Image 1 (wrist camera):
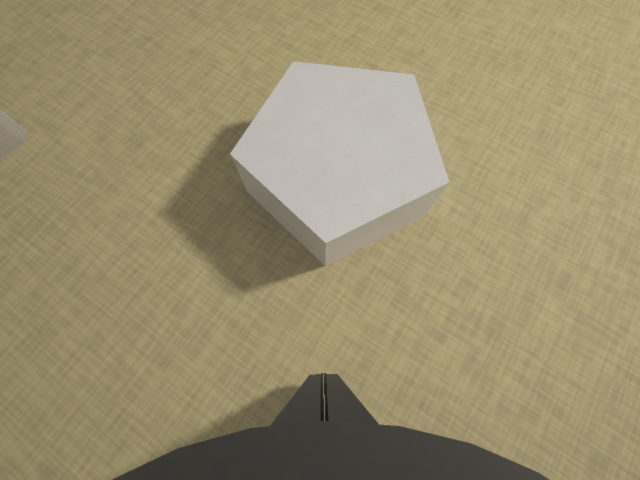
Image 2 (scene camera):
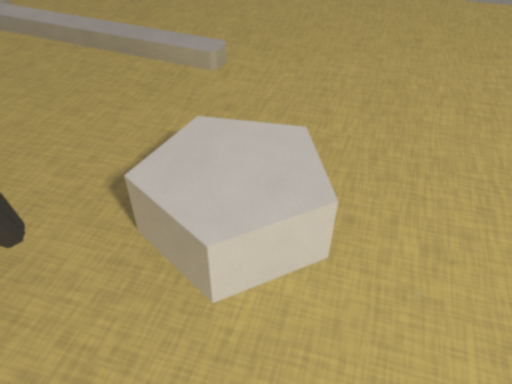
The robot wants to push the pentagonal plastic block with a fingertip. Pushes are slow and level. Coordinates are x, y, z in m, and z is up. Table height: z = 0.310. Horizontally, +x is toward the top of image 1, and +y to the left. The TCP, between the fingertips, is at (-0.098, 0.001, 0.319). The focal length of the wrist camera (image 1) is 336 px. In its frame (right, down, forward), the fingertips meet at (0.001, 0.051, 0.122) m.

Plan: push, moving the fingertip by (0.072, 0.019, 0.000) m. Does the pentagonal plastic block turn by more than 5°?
Yes.

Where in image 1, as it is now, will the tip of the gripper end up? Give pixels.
(278, 202)

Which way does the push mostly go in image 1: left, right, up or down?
up

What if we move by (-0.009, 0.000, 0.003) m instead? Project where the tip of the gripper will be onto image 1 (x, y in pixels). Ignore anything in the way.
(323, 411)
